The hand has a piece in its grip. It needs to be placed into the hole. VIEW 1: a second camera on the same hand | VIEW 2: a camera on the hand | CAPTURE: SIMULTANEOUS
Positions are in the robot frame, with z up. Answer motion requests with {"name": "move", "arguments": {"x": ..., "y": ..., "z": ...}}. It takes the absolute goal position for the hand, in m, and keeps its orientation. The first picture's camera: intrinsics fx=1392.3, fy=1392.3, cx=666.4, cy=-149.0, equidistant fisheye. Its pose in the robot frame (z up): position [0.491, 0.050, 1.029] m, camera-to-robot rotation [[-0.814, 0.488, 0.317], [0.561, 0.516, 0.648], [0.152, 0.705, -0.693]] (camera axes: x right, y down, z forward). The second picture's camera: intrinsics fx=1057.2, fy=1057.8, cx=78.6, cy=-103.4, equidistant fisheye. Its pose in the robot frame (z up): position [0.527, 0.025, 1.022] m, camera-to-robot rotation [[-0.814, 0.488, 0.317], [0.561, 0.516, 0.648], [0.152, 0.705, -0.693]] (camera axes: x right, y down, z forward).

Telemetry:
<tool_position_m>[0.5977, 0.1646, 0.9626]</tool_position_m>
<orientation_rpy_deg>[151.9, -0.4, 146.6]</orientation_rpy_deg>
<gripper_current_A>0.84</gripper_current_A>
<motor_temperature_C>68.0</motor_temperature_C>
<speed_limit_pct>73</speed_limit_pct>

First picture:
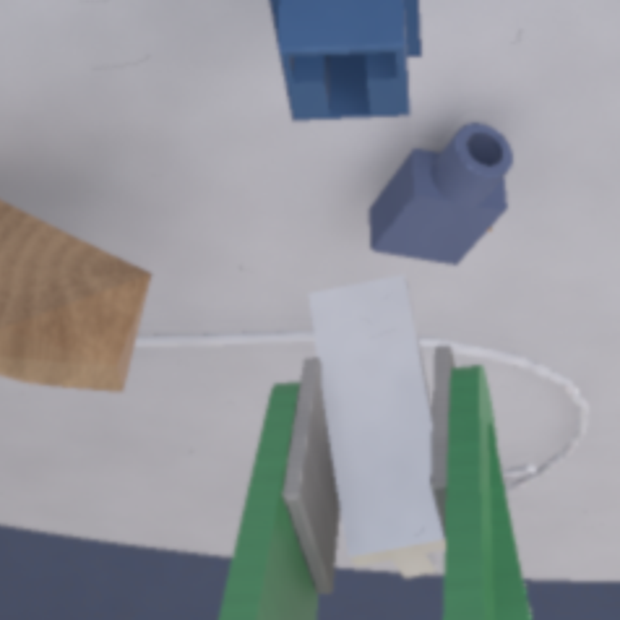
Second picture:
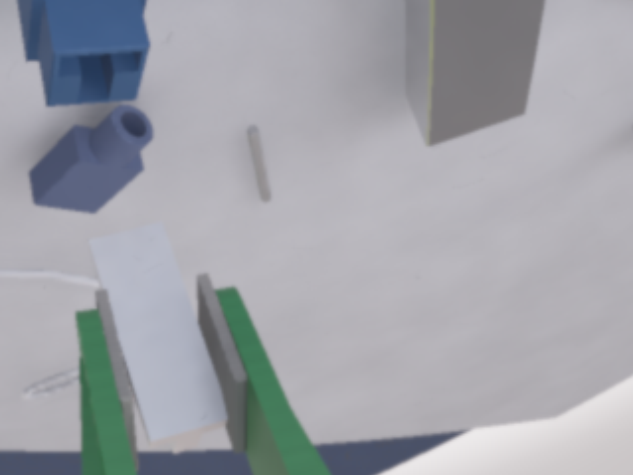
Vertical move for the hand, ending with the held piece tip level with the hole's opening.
{"name": "move", "arguments": {"x": 0.5977, "y": 0.1646, "z": 0.9355}}

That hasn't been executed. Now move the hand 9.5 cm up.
{"name": "move", "arguments": {"x": 0.5977, "y": 0.1646, "z": 1.0576}}
